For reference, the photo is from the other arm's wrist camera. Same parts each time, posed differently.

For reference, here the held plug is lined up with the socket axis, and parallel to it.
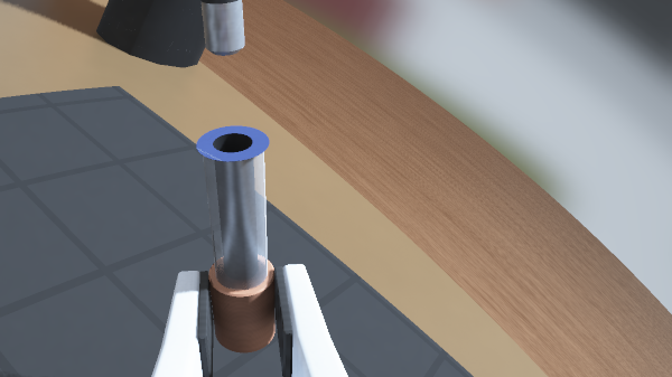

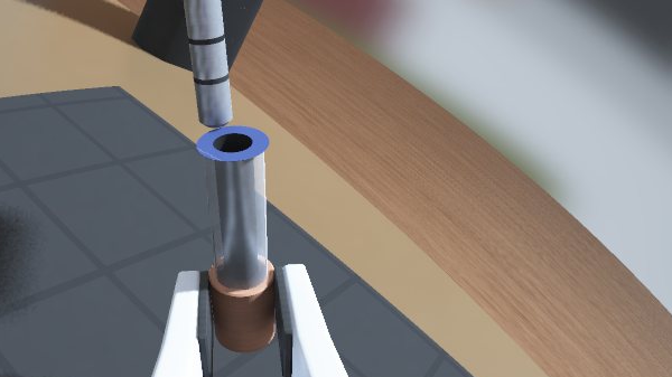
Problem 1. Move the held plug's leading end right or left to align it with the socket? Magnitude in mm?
Right, 2.7 mm
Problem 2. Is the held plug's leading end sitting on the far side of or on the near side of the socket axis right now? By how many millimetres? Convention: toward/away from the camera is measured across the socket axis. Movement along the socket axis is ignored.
Far side, 7.8 mm
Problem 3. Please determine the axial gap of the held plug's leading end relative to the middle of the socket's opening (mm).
0.3 mm

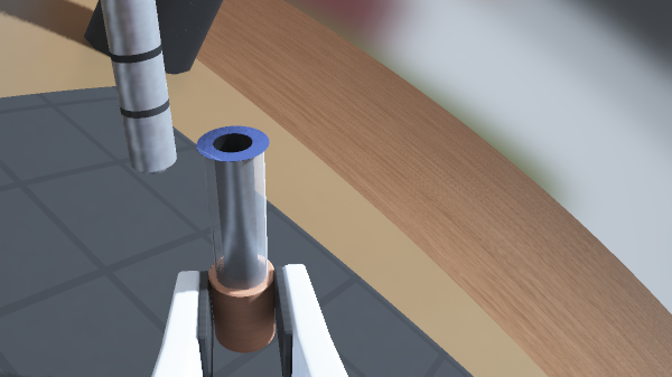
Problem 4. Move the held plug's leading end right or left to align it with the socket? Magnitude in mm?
Right, 12.4 mm
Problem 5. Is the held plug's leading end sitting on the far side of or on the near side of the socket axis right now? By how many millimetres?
Near side, 21.1 mm
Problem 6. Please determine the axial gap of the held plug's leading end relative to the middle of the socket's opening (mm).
9.6 mm

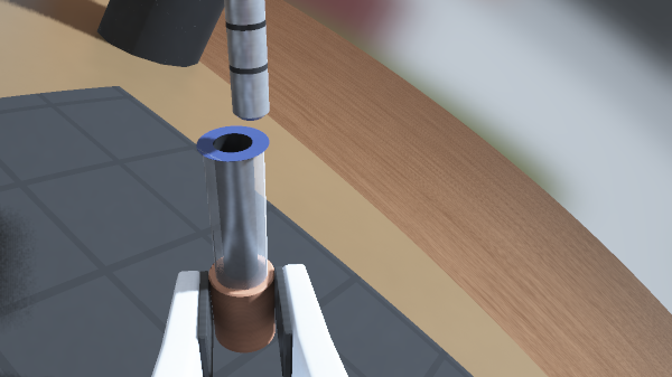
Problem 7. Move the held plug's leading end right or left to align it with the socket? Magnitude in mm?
Left, 3.5 mm
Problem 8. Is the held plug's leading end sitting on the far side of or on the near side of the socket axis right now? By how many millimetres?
Far side, 0.7 mm
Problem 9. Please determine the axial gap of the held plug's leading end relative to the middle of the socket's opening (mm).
5.0 mm

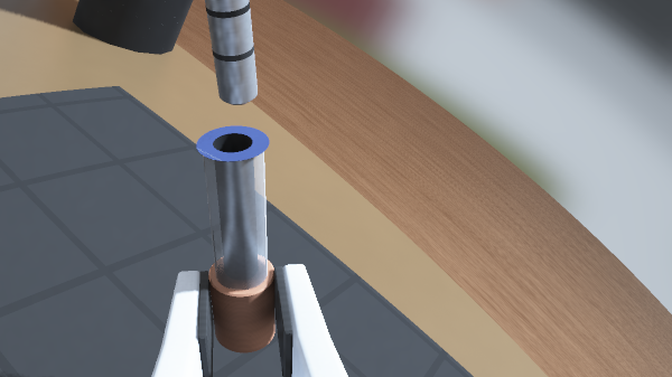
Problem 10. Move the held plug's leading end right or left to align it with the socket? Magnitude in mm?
Left, 1.6 mm
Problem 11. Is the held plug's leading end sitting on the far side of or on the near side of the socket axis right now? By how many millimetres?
Near side, 2.9 mm
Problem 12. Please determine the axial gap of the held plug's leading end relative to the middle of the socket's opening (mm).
10.1 mm
